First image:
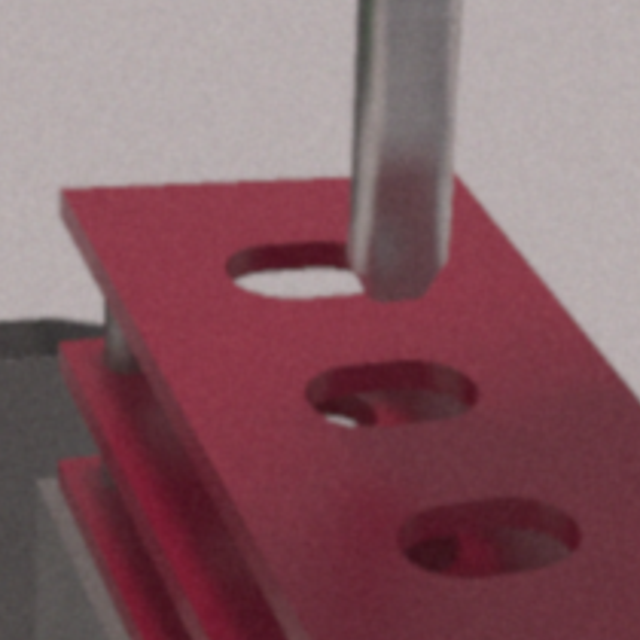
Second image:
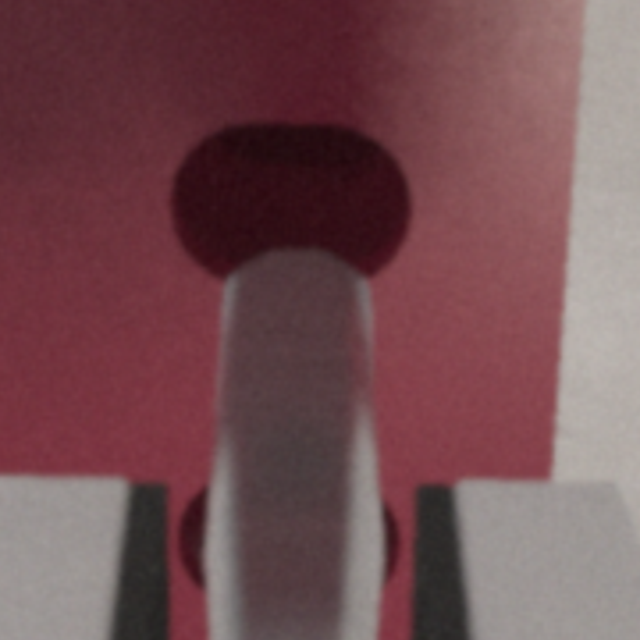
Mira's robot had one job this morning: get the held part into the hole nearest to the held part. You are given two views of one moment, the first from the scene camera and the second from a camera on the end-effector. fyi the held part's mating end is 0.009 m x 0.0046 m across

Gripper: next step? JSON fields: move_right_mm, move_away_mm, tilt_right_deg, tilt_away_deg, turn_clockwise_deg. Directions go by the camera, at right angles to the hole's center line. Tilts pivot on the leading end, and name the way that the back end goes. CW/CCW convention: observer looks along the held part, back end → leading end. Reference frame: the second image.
{"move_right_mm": -0.8, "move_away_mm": 0.7, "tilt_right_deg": -2, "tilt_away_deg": 0, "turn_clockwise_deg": 0}
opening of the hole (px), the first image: (393, 392)
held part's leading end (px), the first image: (396, 294)
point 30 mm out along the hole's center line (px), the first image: (419, 119)
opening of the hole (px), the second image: (290, 208)
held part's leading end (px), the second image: (297, 271)
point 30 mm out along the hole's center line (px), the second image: (270, 413)
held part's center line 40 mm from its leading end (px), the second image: (293, 612)
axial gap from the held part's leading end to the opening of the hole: 11.7 mm
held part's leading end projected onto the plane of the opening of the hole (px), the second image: (303, 199)
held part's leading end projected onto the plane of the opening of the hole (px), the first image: (386, 396)
